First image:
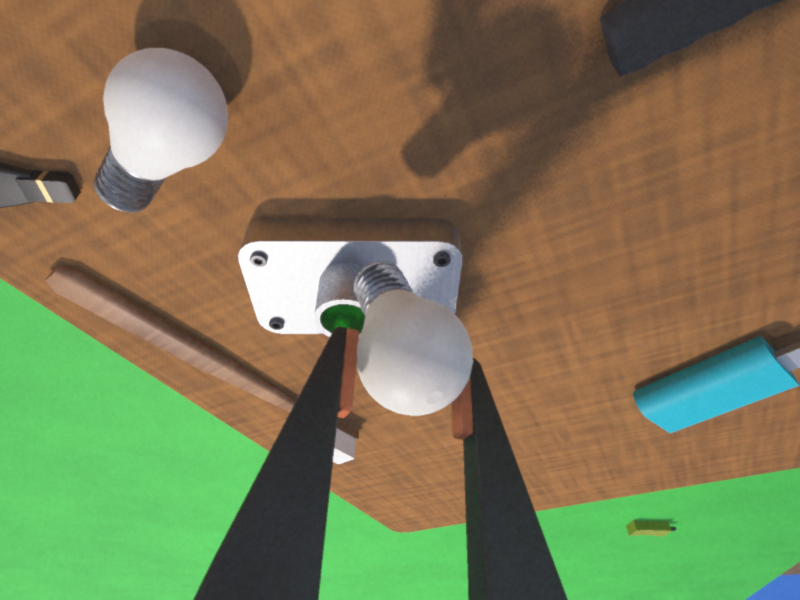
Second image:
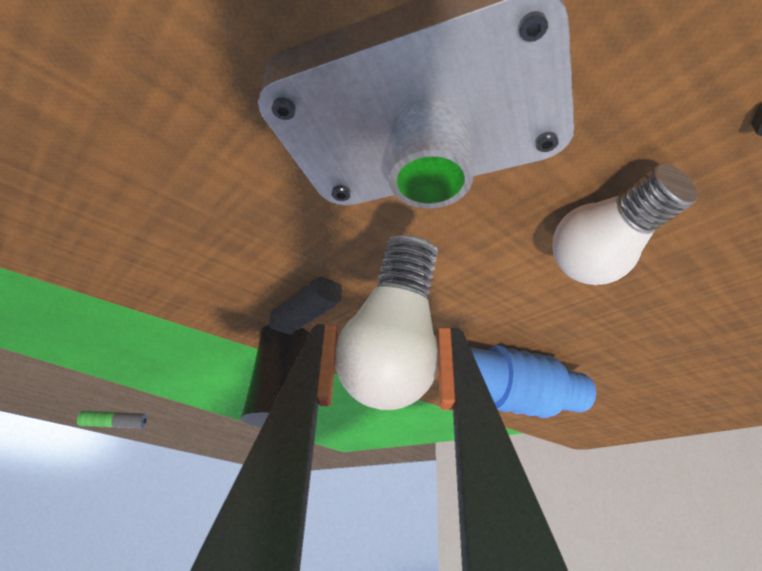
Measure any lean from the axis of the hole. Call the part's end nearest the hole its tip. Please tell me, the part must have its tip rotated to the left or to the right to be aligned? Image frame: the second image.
To the left.

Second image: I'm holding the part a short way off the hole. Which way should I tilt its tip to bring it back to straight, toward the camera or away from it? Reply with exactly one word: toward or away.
away

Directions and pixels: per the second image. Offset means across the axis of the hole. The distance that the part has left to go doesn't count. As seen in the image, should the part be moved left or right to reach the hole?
Right

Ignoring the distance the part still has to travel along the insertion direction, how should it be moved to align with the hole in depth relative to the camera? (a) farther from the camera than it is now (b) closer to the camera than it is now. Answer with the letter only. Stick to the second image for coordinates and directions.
b

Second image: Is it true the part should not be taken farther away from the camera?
Yes
